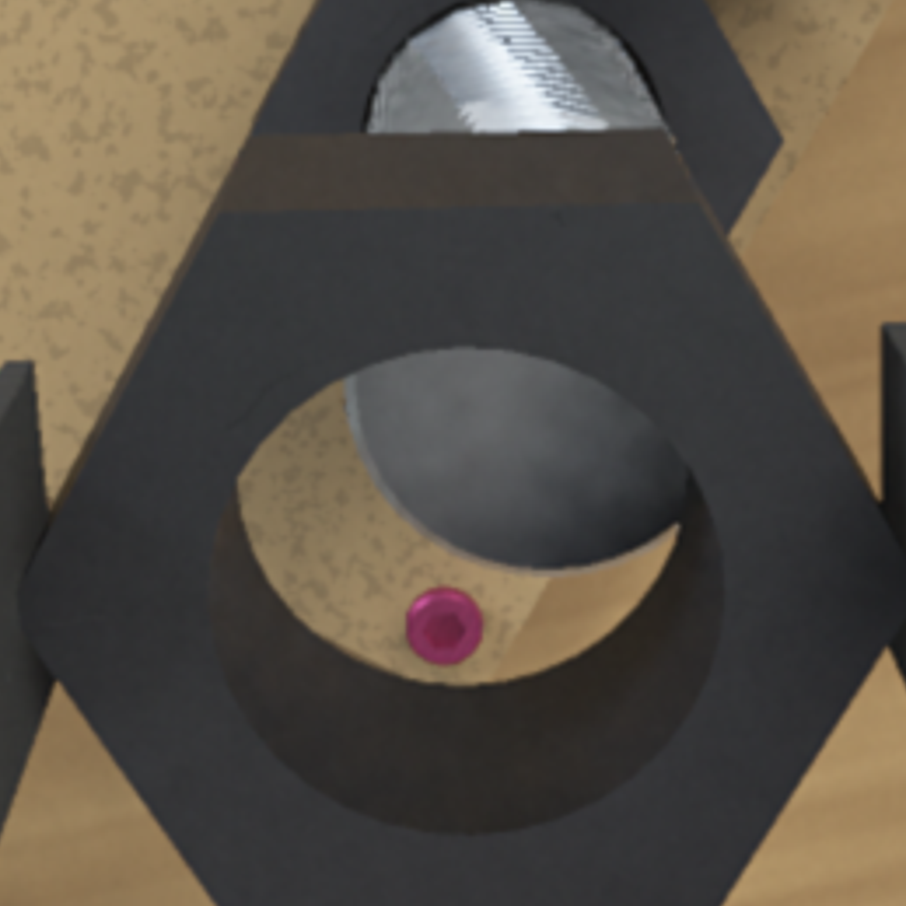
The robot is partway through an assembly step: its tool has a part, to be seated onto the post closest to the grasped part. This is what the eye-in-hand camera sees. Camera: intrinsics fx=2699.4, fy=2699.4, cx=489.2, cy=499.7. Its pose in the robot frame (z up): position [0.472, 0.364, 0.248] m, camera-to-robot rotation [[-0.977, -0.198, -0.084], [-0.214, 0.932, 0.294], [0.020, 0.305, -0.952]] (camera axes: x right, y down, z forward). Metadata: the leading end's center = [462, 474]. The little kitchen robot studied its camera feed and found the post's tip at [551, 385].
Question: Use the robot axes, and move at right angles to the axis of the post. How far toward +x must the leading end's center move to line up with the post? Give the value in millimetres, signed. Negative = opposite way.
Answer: -3.2
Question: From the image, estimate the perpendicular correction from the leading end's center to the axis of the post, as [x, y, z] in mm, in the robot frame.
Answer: [-3.2, -4.7, 0.0]
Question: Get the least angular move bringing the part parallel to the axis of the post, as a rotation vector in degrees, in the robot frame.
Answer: [0, 0, 0]
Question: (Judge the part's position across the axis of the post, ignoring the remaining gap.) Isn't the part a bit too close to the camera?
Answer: No
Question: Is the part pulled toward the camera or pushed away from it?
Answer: pushed
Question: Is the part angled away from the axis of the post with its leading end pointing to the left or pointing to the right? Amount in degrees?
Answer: 0°
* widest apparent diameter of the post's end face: 391 px
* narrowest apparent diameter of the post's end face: 374 px
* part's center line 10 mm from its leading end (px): [465, 543]
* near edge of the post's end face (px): [534, 193]
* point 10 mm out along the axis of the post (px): [560, 447]
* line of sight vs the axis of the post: 16°
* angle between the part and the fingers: 0°
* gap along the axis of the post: 1.1 mm
